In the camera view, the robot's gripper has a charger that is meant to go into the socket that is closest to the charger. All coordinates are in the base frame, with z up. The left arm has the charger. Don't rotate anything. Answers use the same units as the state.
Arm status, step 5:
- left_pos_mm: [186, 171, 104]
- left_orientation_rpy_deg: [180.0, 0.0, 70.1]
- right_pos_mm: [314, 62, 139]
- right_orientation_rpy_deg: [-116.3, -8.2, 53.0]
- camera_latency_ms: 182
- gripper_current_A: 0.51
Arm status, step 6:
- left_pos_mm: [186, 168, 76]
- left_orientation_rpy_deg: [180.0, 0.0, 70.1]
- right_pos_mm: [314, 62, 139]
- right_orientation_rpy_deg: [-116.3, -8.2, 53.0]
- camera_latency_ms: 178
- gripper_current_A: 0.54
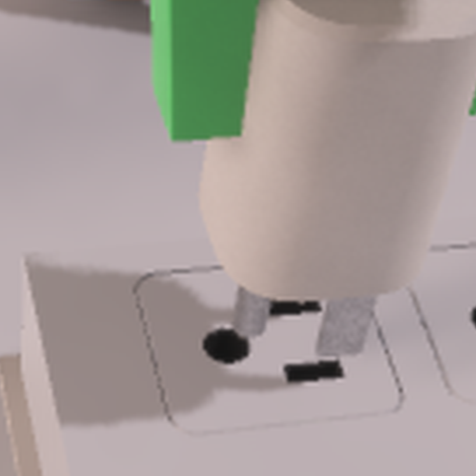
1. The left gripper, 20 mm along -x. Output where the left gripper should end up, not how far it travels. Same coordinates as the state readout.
[166, 168, 76]
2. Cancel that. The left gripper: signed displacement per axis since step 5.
[0, -3, -28]
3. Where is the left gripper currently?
[186, 168, 76]
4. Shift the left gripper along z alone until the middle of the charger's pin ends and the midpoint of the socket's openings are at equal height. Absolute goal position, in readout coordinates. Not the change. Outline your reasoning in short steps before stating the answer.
Now at [186, 168, 76]
Move by [0, 0, -7]
x: 186 + 0 = 186
y: 168 + 0 = 168
z: 76 - 7 = 69
So: [186, 168, 69]
